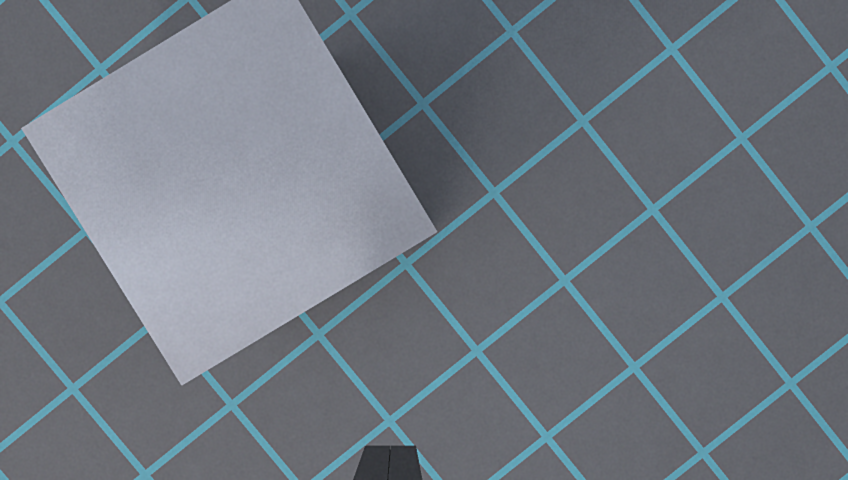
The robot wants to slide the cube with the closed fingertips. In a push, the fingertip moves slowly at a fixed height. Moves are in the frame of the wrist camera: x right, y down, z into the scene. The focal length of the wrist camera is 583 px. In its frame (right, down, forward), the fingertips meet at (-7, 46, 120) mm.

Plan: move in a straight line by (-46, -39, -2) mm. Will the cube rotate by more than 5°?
Yes.

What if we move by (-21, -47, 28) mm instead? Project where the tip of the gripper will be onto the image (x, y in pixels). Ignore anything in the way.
(313, 234)

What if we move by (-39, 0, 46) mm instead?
(262, 402)

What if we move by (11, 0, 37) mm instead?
(440, 411)
